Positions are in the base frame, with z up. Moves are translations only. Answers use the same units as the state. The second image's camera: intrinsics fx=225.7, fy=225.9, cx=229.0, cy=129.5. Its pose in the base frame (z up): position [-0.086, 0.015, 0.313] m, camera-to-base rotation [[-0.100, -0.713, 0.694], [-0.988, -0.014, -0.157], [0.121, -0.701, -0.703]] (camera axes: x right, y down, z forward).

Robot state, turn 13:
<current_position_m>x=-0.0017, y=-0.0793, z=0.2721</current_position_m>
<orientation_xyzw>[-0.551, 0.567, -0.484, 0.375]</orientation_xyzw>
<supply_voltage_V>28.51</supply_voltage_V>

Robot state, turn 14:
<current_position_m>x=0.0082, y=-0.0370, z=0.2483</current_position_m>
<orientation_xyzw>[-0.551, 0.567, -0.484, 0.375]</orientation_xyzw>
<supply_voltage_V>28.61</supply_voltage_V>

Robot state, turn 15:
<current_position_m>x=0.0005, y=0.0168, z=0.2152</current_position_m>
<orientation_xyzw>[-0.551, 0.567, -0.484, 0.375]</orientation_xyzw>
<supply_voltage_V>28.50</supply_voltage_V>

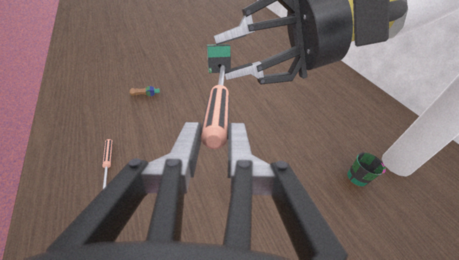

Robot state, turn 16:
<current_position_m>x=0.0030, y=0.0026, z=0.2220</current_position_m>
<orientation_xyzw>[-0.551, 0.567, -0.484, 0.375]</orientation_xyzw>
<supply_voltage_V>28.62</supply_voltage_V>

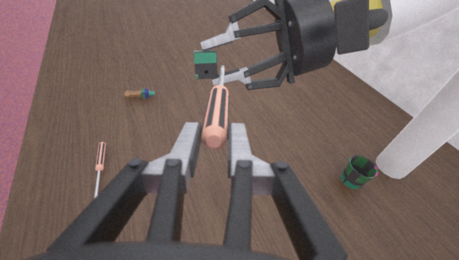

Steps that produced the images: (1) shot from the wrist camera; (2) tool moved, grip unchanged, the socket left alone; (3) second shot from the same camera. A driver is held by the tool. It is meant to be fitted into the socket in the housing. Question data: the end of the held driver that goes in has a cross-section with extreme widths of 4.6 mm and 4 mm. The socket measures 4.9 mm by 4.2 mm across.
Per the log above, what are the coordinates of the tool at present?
x=0.0030, y=0.0026, z=0.2220

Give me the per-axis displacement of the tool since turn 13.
x=0.0047, y=0.0819, z=-0.0501
